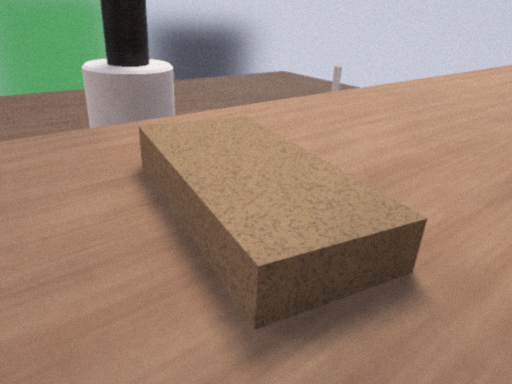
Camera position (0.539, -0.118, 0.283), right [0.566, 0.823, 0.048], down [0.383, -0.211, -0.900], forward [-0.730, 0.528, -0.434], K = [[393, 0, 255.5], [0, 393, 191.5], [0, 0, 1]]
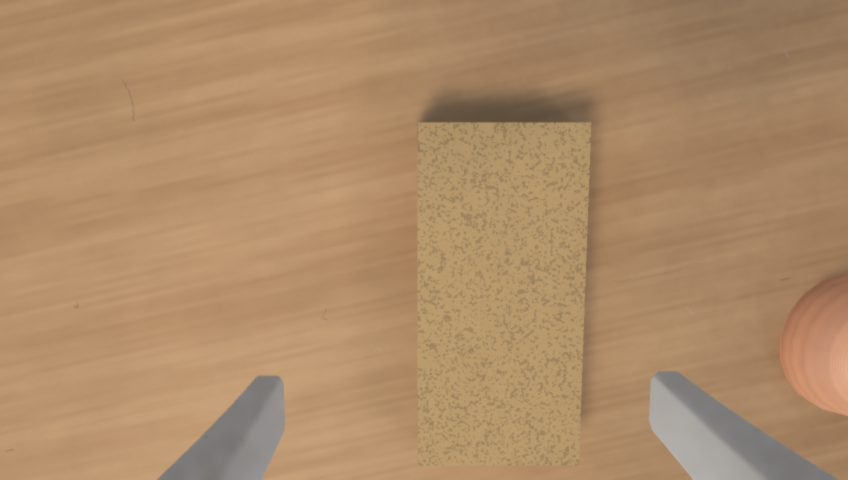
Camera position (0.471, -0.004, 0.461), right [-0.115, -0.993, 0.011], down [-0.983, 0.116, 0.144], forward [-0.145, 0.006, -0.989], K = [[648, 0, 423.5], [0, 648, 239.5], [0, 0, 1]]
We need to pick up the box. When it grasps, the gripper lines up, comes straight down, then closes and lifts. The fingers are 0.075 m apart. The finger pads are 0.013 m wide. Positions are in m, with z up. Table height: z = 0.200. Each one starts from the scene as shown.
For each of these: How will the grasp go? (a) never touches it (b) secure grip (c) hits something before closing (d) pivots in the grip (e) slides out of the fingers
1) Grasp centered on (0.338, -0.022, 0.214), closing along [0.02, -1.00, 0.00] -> e
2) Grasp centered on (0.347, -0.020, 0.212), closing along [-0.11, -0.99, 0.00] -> b
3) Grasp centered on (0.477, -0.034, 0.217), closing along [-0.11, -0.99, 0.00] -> b
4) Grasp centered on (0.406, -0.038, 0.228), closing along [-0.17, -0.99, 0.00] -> a
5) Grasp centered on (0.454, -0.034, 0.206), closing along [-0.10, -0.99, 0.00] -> b
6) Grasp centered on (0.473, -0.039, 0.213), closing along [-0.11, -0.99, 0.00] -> b
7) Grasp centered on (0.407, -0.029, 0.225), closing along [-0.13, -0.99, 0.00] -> a
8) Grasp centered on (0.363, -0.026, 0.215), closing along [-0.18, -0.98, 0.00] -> b
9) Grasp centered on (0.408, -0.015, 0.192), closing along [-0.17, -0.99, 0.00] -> c
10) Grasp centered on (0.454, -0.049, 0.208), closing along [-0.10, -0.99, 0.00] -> c
